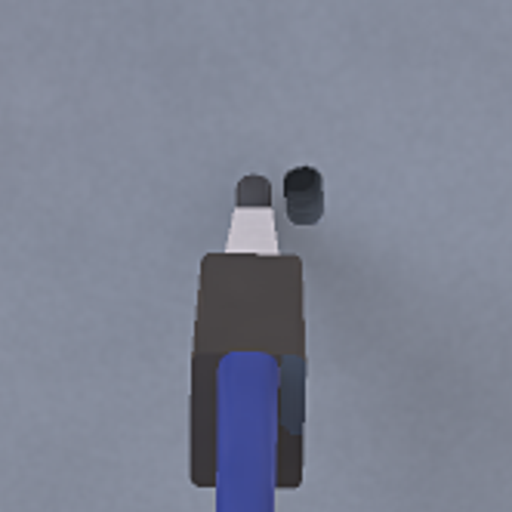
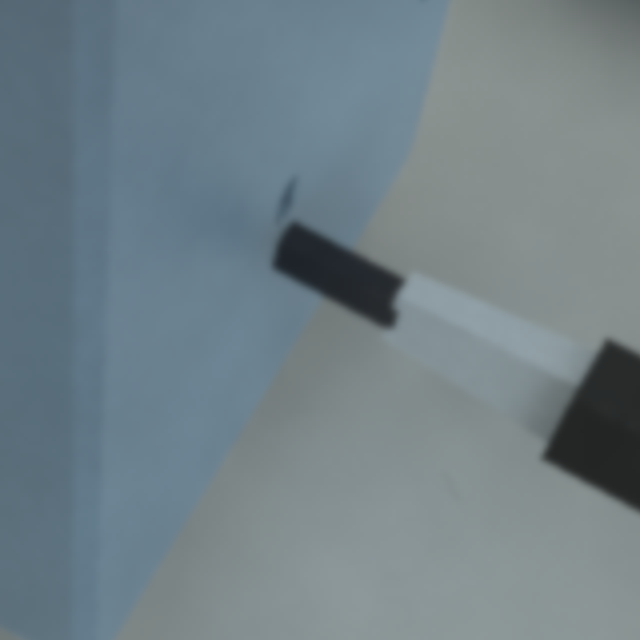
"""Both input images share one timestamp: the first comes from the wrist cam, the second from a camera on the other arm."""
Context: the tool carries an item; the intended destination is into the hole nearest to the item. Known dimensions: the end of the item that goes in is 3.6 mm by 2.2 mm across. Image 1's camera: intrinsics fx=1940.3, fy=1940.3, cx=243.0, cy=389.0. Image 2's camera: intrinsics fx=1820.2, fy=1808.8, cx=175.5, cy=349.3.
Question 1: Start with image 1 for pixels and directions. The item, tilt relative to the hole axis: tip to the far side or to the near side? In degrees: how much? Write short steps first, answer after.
If it were straight, the item would be seen about 17° from end-on
It's seen about 18° from end-on
Its back end leans 18 - 17 = 1° to the far side, so its tip points to the near side
Final answer: Near side, 1°
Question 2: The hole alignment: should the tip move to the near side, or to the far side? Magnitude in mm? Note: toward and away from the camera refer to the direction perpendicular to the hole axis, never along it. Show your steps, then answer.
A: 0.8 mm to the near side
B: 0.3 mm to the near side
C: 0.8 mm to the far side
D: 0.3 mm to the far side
Image 1: tip at [253, 201], hole at [304, 197]
Image 2: tip at [282, 244], hole at [286, 202]
Let g be the gap along the axis, d the offset away from image 1's camera, and s the offset to the right in image 1
s ≈ -3.2 mm
In image 1 it looks -0.5 mm out along the axis: 0.29 g + 0.96 d + 0.04 s = -0.5
In image 2 it looks 0.9 mm out along the axis: 0.98 g + 0.17 d + 0.1 s = 0.9
Solving: g = 1.4 mm, d = -0.8 mm
Final answer: C
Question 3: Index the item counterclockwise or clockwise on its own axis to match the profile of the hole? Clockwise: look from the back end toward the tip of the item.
Counterclockwise
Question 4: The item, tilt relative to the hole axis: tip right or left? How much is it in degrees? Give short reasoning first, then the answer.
Tip at [253, 201]
30 mm back along its center line: [248, 392]
If it were straight, that would be at [279, 376]
The difference has a component of 34.2 px left
At about 20.54 px/mm, that's 34.2 / 20.54 = 1.7 mm
Its back end leans asin(1.7 / 30) = 3° that way, so its tip points right
Final answer: Right, 3°
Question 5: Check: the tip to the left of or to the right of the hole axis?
Left
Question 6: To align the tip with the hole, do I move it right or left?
Right
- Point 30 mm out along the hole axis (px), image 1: [344, 368]
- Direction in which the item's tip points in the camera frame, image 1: [0.01, -0.40, 0.92]
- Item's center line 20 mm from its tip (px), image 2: [579, 401]
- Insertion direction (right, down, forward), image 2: [-0.88, -0.42, 0.22]
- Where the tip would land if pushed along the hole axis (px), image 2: [263, 235]
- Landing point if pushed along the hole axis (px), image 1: [252, 195]
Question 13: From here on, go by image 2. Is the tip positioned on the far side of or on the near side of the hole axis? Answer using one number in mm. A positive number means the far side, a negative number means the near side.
-2.2
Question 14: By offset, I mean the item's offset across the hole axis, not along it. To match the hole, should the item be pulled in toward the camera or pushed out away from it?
Pushed out
